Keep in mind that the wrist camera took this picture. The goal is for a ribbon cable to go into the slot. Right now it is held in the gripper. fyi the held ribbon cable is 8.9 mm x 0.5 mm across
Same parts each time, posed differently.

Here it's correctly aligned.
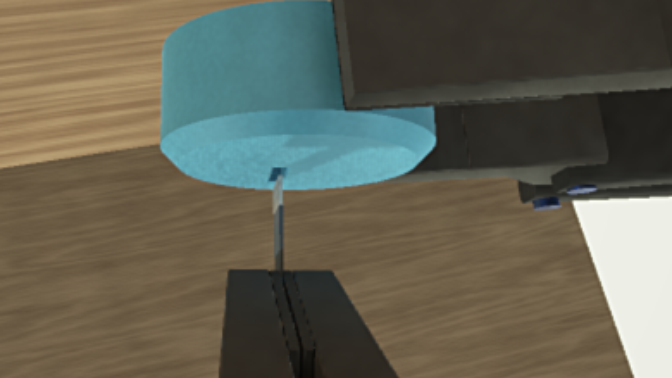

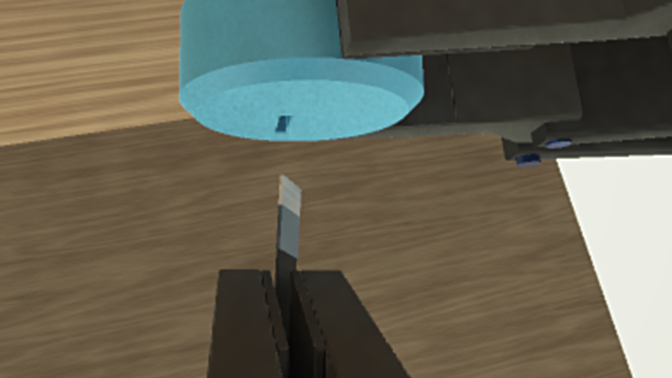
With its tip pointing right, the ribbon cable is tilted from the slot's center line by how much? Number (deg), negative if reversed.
4
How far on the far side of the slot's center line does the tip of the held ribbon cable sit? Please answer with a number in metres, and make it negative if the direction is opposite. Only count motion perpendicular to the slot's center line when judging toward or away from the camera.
-0.012
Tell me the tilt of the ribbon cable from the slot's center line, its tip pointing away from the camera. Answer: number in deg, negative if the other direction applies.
0
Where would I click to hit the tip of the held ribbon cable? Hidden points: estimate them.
(290, 182)
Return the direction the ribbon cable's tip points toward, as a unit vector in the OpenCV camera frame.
[0.08, -0.96, 0.28]

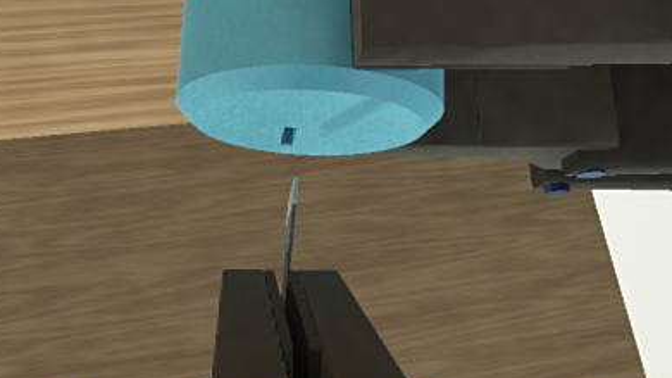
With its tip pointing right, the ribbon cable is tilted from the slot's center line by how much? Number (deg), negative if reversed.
2
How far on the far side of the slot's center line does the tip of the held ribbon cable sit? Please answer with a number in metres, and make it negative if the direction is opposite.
0.003
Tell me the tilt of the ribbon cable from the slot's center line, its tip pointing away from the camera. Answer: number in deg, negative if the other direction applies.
13
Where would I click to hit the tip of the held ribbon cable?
(292, 190)
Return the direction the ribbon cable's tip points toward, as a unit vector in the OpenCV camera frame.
[0.12, -0.87, 0.48]

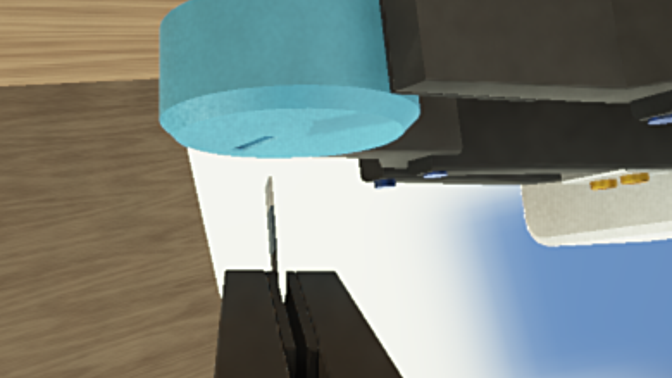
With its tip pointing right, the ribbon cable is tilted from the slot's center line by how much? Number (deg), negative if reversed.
-3
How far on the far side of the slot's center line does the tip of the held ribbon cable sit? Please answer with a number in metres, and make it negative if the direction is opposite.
-0.005
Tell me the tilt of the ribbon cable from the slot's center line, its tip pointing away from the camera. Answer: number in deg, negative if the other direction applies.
1
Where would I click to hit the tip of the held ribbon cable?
(268, 181)
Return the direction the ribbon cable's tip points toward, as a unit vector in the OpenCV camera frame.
[-0.06, -0.97, 0.25]

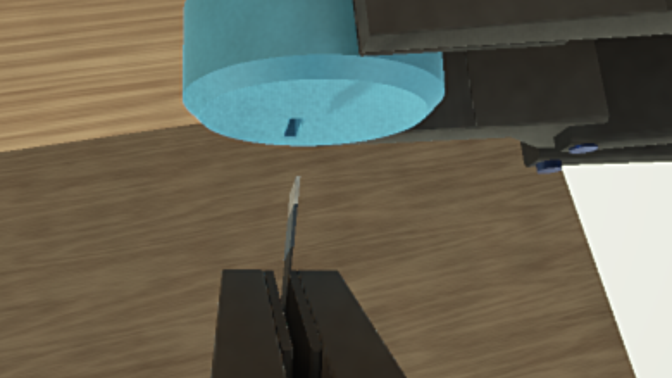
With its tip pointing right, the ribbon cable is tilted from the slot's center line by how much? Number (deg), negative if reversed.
6
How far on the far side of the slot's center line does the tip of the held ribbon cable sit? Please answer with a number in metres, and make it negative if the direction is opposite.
-0.002
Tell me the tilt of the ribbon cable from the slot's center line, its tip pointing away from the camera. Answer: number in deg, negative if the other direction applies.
5
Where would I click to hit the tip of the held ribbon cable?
(294, 185)
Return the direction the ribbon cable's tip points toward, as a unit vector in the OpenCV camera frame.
[0.12, -0.92, 0.36]

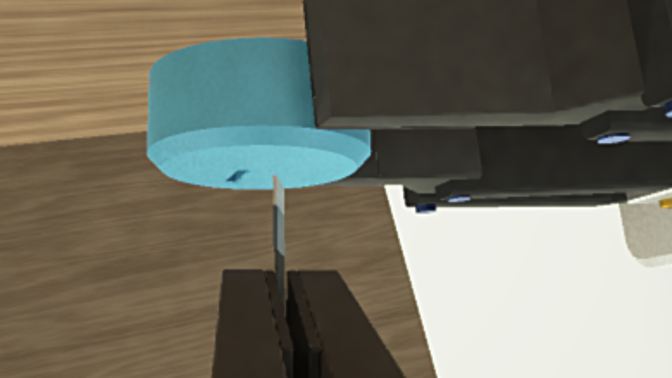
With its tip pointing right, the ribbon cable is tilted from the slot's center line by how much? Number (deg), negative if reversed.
0
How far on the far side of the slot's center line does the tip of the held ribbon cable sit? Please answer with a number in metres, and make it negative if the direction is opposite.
-0.026
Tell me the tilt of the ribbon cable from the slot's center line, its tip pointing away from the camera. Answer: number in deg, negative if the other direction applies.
0
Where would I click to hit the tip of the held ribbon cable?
(278, 182)
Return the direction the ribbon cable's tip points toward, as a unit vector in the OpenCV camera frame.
[0.01, -0.96, 0.28]

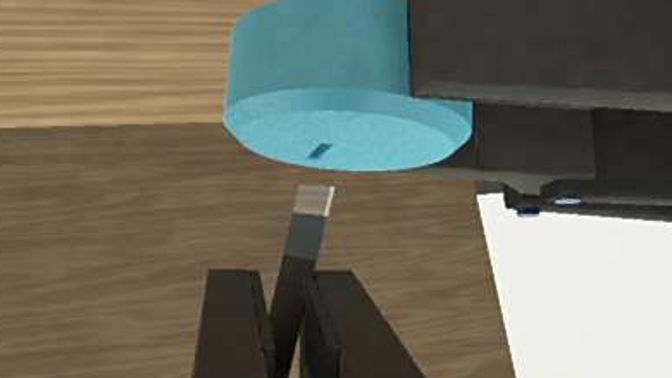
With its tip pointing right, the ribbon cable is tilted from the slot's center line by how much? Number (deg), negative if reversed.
10
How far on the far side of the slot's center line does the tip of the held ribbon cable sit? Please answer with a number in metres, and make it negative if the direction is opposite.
-0.015
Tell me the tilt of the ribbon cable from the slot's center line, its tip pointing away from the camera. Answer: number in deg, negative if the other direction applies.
-6
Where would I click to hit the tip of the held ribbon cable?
(316, 186)
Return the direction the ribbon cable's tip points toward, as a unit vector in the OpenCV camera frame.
[0.25, -0.96, 0.16]

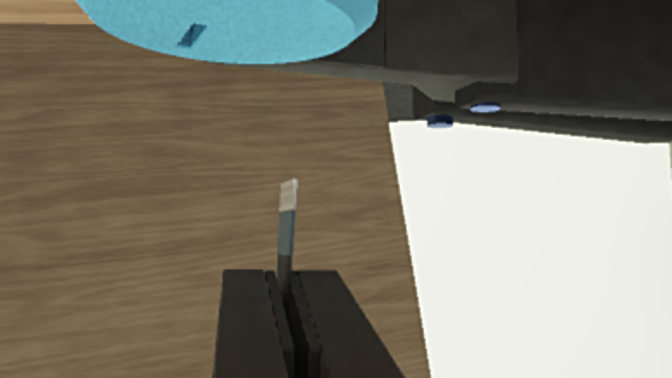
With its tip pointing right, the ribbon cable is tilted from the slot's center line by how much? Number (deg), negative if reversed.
-2
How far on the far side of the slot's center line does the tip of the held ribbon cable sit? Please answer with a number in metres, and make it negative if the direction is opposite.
0.015
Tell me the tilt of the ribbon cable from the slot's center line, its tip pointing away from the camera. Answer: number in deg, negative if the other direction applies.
-4
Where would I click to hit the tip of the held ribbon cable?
(288, 181)
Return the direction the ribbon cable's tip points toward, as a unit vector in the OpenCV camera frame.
[0.07, -0.99, 0.15]
